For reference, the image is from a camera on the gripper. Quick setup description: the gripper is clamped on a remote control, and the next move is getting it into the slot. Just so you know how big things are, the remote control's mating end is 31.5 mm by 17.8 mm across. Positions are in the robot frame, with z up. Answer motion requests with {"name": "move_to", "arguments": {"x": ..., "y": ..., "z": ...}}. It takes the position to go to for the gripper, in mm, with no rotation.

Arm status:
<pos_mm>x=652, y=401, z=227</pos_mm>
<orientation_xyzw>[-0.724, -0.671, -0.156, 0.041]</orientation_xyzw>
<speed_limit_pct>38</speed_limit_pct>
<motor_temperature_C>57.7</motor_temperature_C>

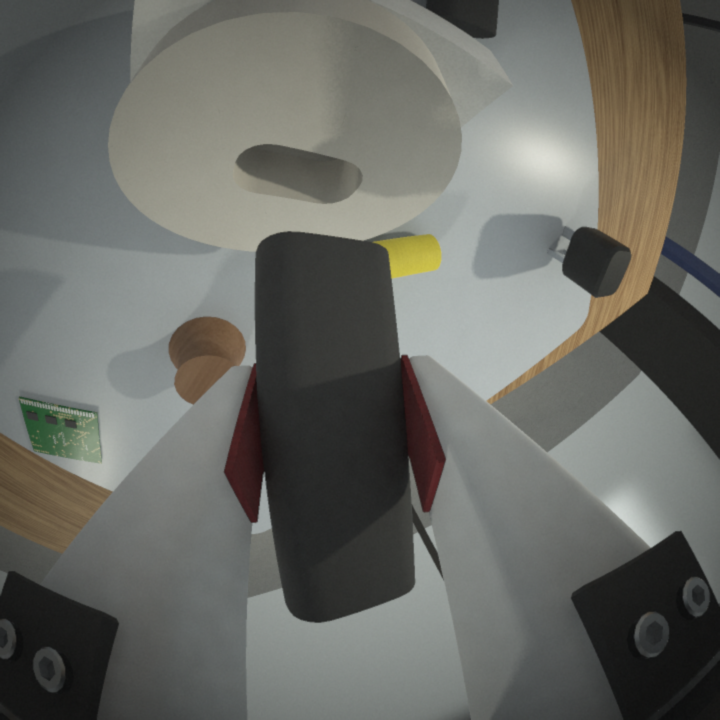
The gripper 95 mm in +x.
{"name": "move_to", "arguments": {"x": 747, "y": 401, "z": 227}}
